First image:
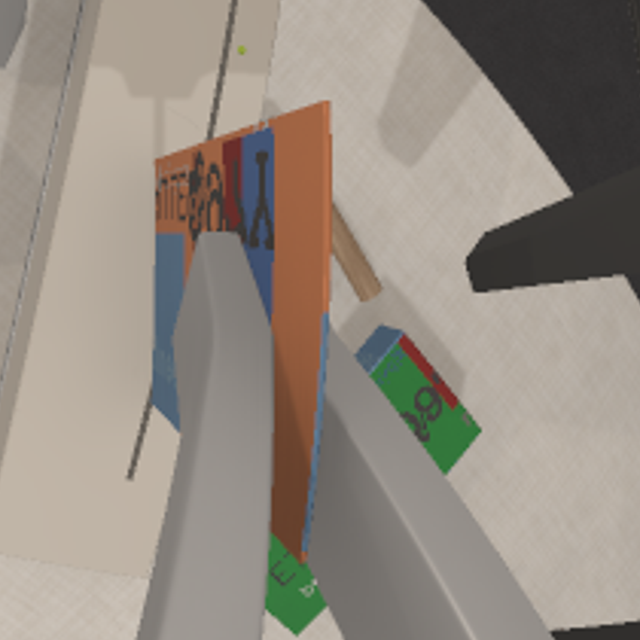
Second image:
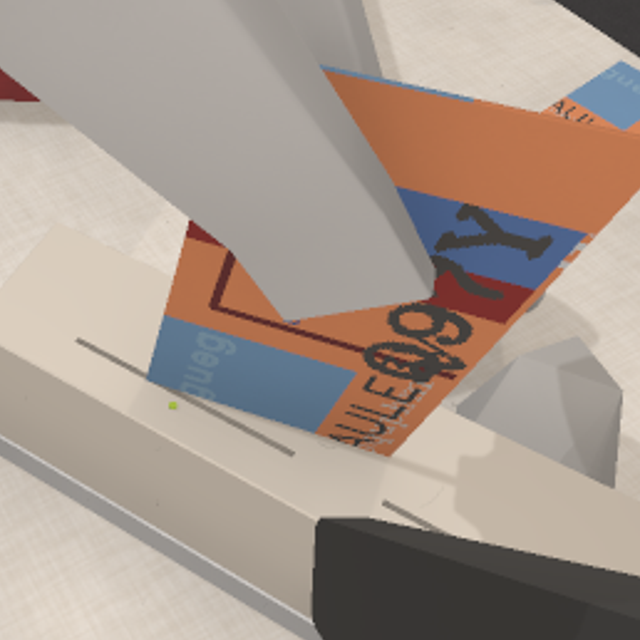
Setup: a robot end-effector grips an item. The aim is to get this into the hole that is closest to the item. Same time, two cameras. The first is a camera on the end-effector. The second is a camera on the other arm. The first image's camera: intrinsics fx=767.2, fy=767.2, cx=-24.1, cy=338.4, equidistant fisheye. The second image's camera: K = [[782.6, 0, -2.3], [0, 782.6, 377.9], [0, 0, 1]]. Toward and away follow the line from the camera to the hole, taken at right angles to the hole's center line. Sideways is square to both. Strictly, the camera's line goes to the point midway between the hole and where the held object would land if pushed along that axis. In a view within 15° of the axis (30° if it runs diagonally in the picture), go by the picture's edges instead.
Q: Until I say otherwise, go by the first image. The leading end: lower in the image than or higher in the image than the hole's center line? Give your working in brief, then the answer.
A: Leading end at (156, 282), hole at (158, 366)
Gap along the axis ≈ 0.1 mm
Pushed straight in, it lands at (156, 282)
Its miss has a component of 71.1 px toward the top of the picture
Scale that way ≈ 4.51 px/mm
Offset = 71.1 / 4.51 = 15.8 mm
Final answer: Higher
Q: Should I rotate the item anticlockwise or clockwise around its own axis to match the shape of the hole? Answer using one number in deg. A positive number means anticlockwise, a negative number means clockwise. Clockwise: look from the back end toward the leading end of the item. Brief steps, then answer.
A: Across its leading end, its midline runs from (153, 396) to (156, 166)
Matched to the hole, that would run from (129, 394) to (180, 169)
So it's rolled about 12° anticlockwise
Final answer: -12
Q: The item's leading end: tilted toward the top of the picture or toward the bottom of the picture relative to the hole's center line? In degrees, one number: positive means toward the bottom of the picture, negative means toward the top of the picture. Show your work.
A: Leading end at (156, 282)
50 mm back along its center line: (227, 307)
If it were straight, that would be at (227, 307)
The difference has a component of 0.0 px toward the top of the picture
At about 6.34 px/mm, that's 0.0 / 6.34 = 0.0 mm
Its back end leans asin(0.0 / 50) = 0° that way
Final answer: 0
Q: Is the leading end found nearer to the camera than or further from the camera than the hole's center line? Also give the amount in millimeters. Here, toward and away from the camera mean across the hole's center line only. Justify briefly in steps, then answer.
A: The first image: leading end at (156, 282), hole at (158, 366)
The second image: leading end at (263, 416), hole at (180, 394)
Let g be the gap along the axis, d the offset away from the first image's camera, and s the offset downward in the first image
s ≈ -15.8 mm
In the first image it looks -11.8 mm out along the axis: 0.29 g + 0.94 d + 0.15 s = -11.8
In the second image it looks 1.4 mm out along the axis: 0.54 g - 0.75 d + 0.39 s = 1.4
Solving: g = 0.0 mm, d = -10.0 mm
Final answer: Nearer, 10.0 mm
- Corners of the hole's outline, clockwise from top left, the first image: (182, 249), (189, 250), (133, 477), (126, 476)
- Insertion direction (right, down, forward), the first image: [0.00, -0.15, 0.99]
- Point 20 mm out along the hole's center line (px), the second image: (197, 345)
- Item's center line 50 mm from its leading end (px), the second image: (344, 272)
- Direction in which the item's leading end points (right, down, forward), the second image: [0.02, 0.52, 0.85]
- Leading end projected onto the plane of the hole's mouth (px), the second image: (263, 416)
